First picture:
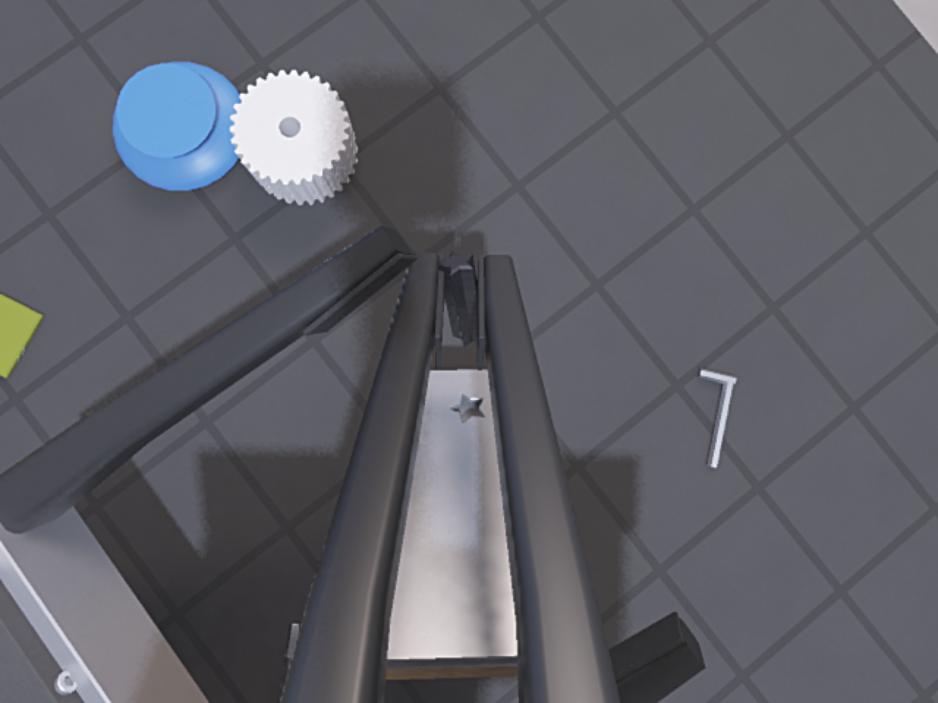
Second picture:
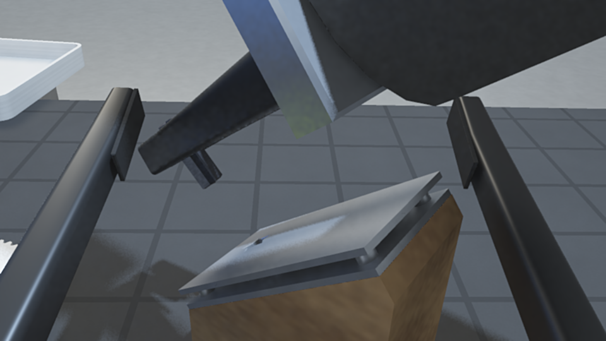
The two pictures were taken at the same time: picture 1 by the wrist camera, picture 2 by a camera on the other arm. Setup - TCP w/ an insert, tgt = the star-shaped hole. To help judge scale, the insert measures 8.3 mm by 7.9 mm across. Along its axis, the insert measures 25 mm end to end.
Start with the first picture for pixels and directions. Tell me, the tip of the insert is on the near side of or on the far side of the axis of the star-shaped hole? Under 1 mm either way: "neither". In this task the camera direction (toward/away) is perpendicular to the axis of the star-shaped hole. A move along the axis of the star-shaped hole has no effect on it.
Far side

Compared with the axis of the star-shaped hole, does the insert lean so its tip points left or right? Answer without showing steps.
Right

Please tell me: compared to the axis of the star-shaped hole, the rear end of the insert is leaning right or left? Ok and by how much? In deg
8.3° left
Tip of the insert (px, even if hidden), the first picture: (469, 336)
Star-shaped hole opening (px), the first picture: (468, 407)
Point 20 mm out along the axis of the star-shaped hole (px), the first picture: (470, 359)
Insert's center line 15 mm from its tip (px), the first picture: (462, 292)
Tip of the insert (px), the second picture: (212, 183)
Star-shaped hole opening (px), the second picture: (255, 243)
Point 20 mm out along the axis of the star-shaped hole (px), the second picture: (225, 190)
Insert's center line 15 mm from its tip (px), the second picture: (185, 146)
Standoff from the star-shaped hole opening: 24.0 mm
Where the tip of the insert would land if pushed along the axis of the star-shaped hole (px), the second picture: (247, 245)
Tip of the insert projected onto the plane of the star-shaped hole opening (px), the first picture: (467, 395)

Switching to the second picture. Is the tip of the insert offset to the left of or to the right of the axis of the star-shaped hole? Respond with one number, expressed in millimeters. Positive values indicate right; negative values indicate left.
-2.6

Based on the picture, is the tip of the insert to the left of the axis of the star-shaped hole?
Yes
